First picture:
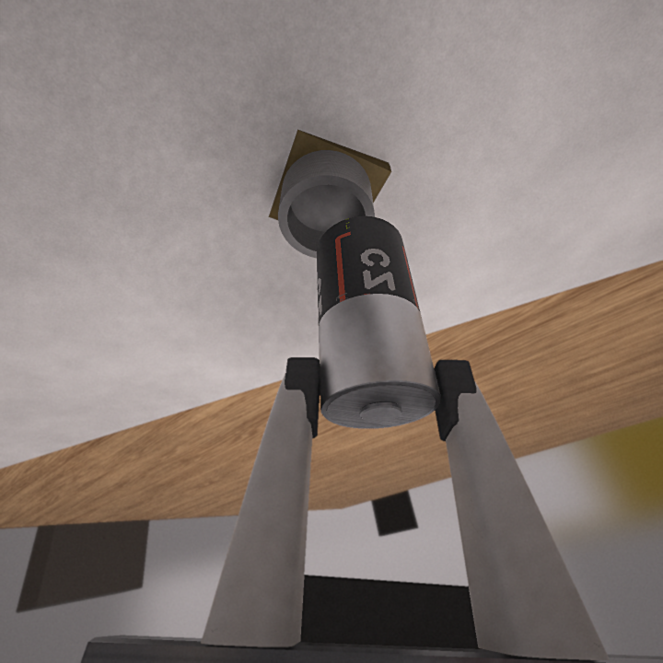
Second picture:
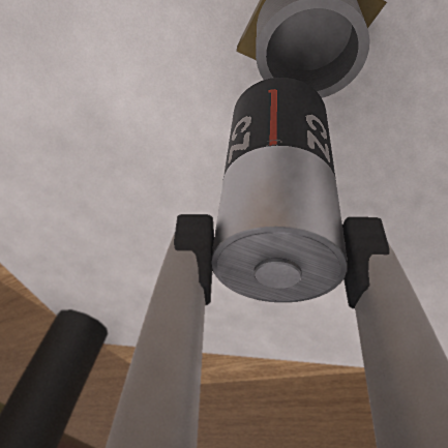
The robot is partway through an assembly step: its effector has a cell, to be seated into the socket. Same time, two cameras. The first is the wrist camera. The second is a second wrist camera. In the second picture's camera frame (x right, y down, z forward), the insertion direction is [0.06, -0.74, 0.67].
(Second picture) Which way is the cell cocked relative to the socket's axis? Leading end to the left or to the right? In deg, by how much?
1.5 degrees right
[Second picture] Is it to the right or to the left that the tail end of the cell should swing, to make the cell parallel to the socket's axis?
Right
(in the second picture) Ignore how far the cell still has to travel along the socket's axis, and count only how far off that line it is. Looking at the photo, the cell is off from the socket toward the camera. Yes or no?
No
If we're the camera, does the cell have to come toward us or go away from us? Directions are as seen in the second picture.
toward us
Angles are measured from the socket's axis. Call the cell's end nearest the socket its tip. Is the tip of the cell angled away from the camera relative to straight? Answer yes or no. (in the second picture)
yes
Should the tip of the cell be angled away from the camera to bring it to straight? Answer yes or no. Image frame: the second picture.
no
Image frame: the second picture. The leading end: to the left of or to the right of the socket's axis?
Left
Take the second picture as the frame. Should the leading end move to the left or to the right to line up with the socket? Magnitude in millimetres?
11.2 mm right
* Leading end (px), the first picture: (359, 251)
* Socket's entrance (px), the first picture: (326, 221)
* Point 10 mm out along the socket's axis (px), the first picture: (326, 239)
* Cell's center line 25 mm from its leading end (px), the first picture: (368, 317)
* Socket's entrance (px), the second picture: (311, 53)
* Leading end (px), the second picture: (278, 118)
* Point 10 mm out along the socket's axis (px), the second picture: (314, 71)
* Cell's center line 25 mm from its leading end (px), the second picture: (278, 179)
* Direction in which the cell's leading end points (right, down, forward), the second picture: [0.10, -0.71, 0.70]
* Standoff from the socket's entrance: 24.5 mm
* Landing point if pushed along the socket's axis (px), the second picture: (276, 71)
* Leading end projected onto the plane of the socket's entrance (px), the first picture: (355, 205)
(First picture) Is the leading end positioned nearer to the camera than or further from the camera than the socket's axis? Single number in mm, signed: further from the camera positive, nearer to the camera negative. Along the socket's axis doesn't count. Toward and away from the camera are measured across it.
-5.9
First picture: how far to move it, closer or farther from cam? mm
farther, 5.9 mm
